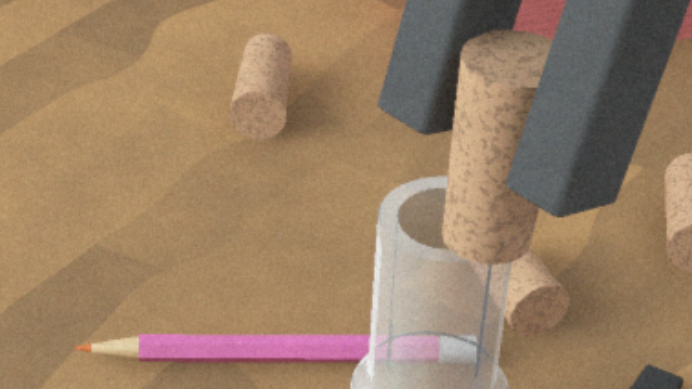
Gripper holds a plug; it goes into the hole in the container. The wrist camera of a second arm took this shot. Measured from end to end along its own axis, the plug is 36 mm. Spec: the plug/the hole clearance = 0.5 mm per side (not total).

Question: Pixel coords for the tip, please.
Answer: [486, 237]
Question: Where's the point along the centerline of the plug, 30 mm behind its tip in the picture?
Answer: [511, 88]
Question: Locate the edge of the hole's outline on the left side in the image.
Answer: [397, 213]
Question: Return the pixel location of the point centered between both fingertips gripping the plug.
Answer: [493, 153]
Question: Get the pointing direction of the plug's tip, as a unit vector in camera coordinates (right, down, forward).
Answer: [-0.04, 0.73, 0.68]
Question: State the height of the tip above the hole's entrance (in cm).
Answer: 0.16 cm
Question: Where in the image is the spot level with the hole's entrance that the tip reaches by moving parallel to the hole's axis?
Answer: [485, 244]
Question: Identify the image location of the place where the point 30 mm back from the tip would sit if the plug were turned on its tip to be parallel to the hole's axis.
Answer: [504, 92]
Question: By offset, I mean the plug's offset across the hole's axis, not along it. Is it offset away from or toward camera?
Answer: Toward
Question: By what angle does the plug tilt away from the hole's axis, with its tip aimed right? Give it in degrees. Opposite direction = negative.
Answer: -2
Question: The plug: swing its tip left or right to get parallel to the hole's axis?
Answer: right
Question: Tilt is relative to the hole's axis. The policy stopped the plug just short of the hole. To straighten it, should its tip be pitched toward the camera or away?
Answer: Its tip should be pitched away from the camera.
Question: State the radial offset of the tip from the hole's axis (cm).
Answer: 0.97 cm
